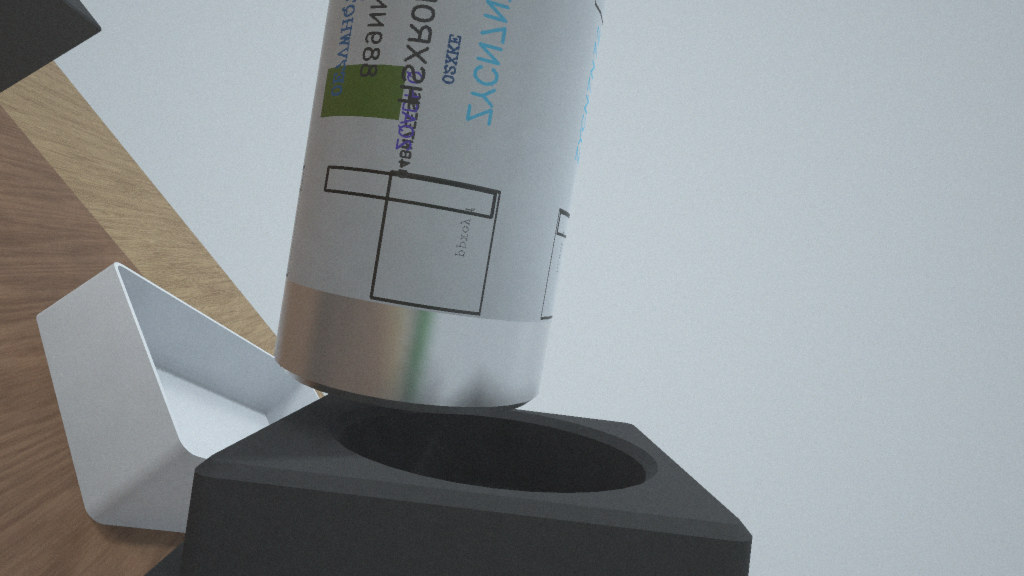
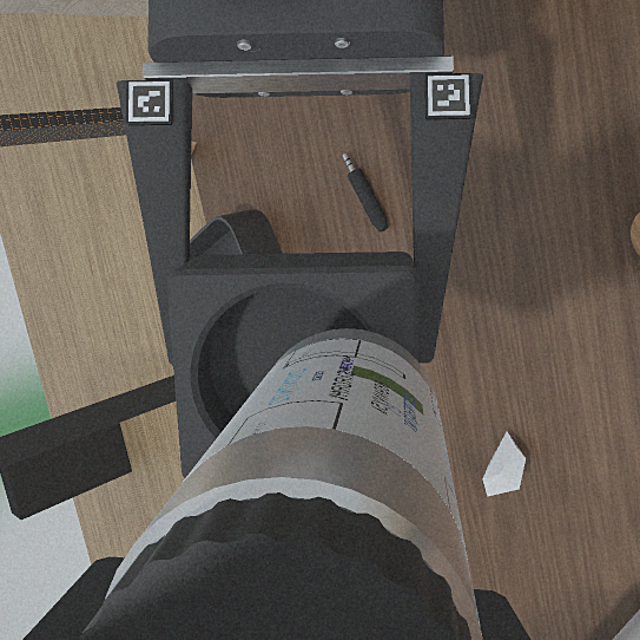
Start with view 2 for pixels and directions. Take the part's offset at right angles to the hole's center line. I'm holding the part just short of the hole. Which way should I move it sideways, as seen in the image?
Left.
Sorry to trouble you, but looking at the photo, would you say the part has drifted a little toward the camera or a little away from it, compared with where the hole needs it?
away
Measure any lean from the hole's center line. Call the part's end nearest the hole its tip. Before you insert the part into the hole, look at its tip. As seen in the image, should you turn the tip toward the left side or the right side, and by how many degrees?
The left side, 3 degrees
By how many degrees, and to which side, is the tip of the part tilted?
3° to the right
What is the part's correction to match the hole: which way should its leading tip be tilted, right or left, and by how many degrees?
Left, 3 degrees
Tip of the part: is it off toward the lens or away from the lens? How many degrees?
Away from the lens, 4°
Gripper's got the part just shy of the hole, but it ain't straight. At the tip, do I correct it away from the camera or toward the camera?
Toward
